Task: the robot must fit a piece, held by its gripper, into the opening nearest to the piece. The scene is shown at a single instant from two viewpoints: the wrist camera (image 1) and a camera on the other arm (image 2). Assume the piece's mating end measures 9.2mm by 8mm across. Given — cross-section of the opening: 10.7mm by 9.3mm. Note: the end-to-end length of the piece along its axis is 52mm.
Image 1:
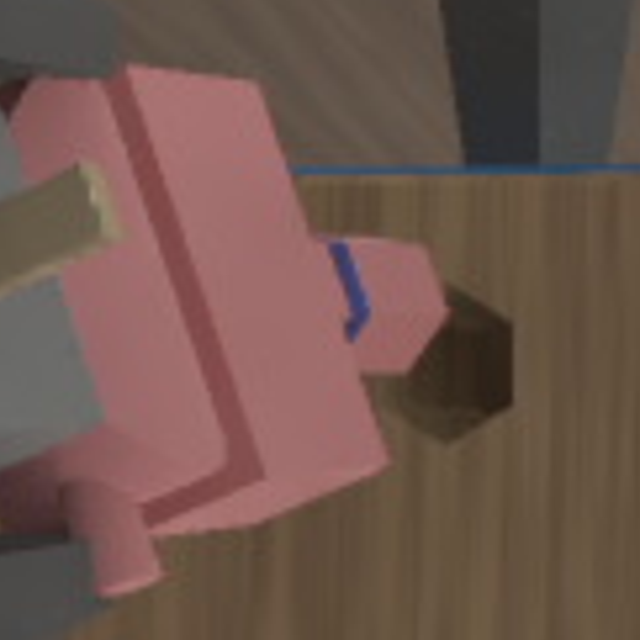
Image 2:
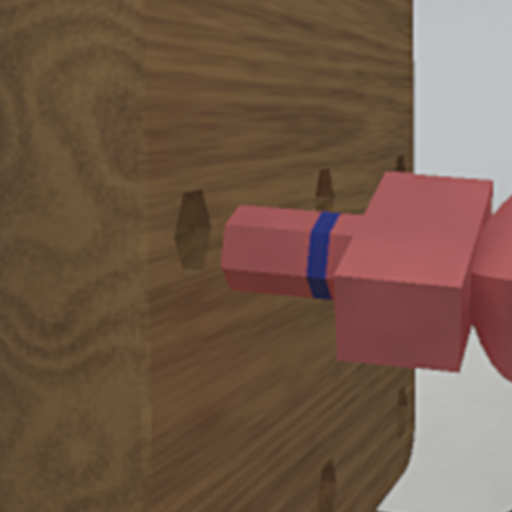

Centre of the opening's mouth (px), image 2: [193, 232]

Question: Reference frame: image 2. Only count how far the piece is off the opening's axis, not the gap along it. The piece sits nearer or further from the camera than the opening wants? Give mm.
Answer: Nearer, 4 mm.

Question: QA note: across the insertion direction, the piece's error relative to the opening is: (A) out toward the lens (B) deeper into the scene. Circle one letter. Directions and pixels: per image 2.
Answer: A
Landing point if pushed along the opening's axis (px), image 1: [431, 307]
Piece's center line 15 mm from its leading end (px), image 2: [369, 259]
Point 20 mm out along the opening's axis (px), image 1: [293, 356]

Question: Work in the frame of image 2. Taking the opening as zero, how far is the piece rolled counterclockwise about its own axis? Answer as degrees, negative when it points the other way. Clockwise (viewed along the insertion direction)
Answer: 22

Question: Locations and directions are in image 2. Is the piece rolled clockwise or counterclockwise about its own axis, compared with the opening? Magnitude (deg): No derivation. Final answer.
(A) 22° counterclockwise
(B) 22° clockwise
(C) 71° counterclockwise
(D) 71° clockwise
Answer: A
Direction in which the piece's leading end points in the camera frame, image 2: [-0.98, -0.08, 0.19]
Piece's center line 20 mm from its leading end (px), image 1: [196, 303]
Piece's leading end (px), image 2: [234, 247]
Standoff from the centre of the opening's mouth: 0.6 cm
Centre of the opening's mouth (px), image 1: [446, 364]

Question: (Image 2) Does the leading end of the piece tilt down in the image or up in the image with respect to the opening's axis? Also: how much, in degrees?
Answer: 4° up

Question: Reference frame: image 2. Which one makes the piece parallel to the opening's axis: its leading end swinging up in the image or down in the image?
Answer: Down
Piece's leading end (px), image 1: [386, 303]
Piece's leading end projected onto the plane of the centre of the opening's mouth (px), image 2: [180, 246]
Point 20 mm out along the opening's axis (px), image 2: [365, 235]

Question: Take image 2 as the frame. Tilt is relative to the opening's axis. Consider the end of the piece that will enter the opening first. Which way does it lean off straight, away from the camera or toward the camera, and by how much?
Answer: Toward the camera, 3°

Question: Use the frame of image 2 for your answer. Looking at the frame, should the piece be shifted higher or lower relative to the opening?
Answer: Higher

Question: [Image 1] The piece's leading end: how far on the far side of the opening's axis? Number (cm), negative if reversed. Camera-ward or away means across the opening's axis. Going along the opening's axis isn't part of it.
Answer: 0.1

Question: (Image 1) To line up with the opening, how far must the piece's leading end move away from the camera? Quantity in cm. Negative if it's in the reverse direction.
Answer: -0.1
